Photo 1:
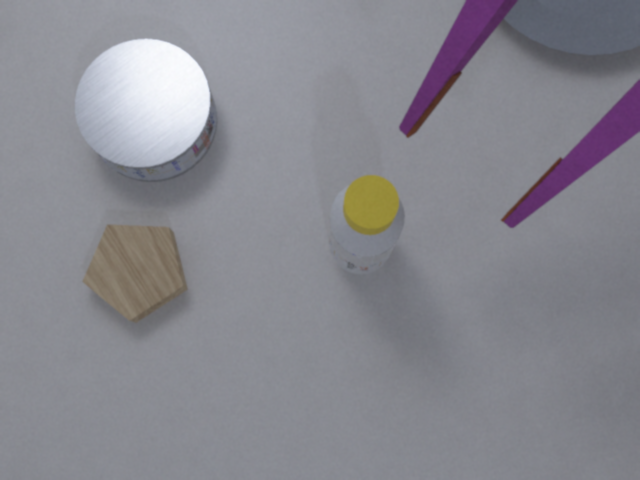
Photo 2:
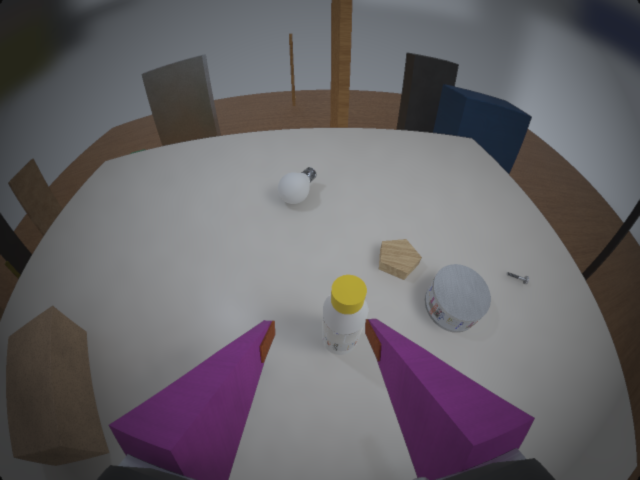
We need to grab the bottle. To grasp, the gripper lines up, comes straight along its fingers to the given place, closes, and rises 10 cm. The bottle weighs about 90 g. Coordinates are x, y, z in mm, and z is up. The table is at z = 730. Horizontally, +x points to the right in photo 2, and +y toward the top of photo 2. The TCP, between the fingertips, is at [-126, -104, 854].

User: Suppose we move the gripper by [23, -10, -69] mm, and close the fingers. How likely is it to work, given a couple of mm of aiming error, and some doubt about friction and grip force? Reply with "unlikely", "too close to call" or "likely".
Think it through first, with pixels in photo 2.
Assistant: Open fingertips: [312, 366] and [379, 363]
Their height above the table: 56 mm
Way in: clear.
Between the pads: nothing. They close 32 mm short of it.
Answer: unlikely
